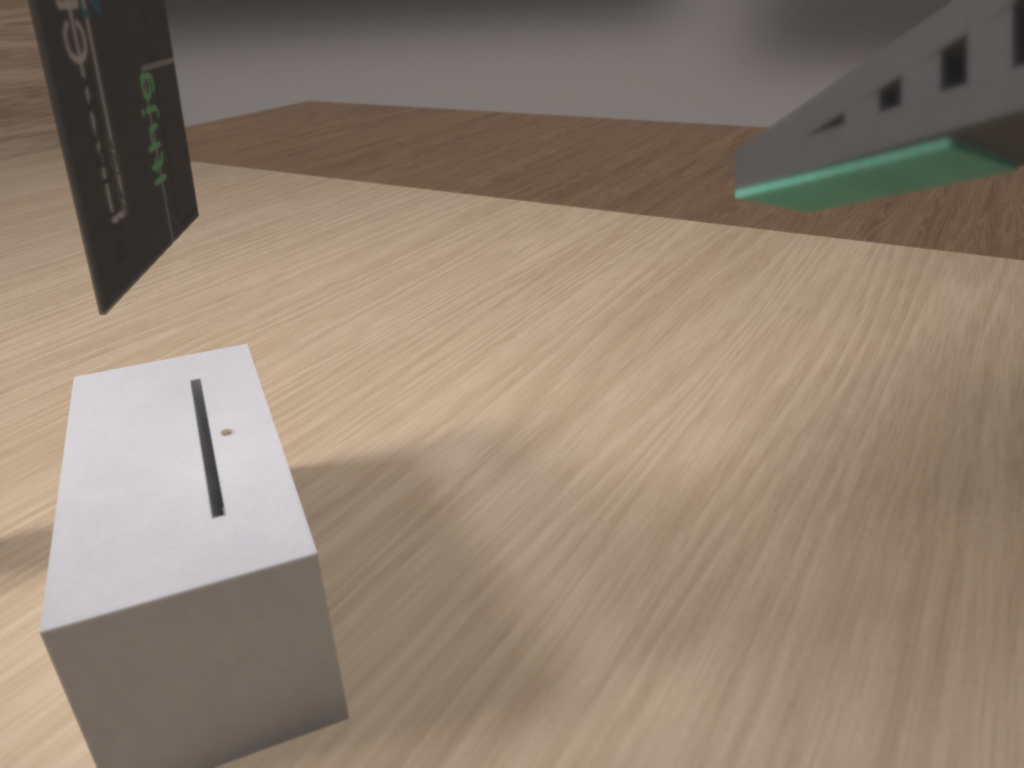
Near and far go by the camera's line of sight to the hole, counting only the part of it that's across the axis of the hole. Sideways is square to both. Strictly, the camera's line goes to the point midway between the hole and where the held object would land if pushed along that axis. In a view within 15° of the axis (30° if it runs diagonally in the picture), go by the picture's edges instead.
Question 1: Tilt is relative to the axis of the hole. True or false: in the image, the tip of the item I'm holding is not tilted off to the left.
False
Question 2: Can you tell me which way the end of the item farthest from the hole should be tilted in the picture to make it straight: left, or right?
Left
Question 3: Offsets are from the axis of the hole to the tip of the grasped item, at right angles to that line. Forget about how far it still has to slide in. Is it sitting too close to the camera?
Yes
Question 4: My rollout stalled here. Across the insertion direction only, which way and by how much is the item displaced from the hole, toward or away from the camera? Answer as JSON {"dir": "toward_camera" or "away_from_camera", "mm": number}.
{"dir": "toward_camera", "mm": 2.8}
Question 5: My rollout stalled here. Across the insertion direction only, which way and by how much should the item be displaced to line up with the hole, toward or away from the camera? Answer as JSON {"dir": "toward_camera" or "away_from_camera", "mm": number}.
{"dir": "away_from_camera", "mm": 2.8}
